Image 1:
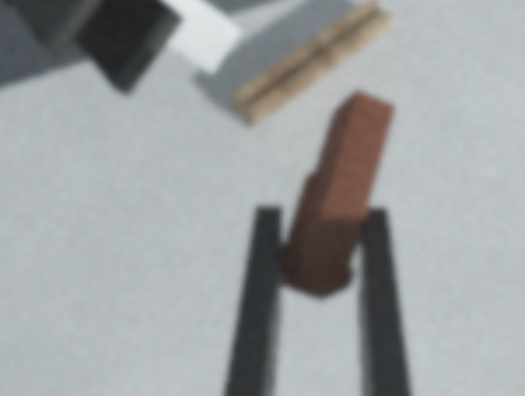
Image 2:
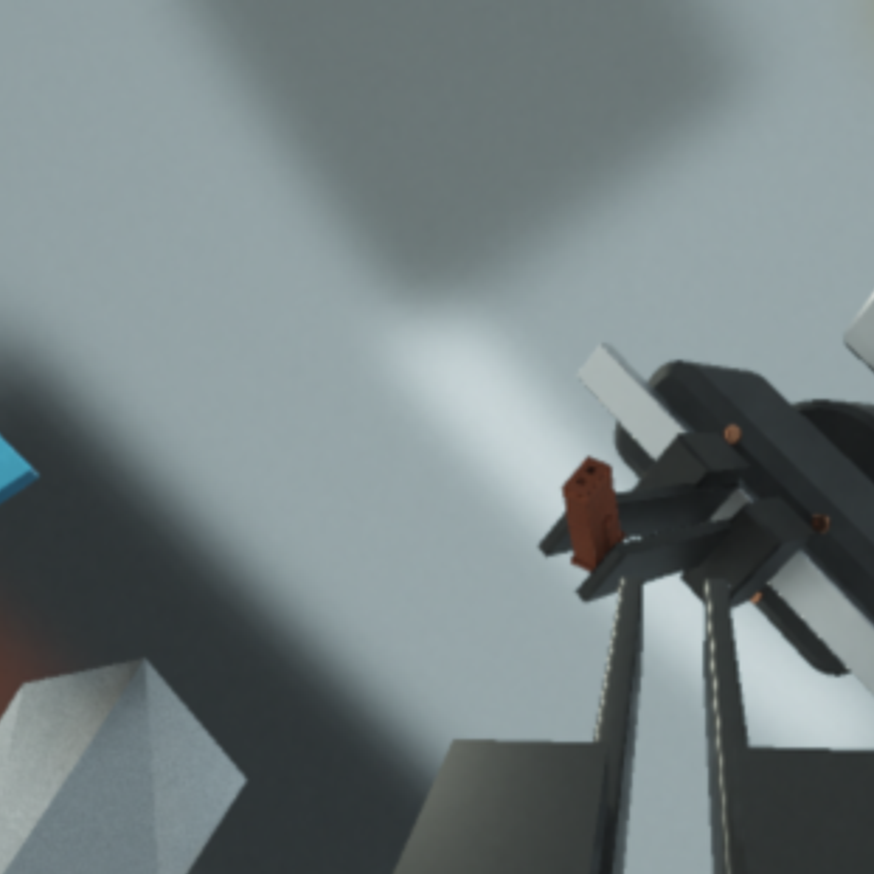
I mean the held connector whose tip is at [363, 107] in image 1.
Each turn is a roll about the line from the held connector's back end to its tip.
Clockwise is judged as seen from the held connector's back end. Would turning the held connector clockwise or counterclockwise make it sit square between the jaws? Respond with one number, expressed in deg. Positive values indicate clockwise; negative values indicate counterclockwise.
-19
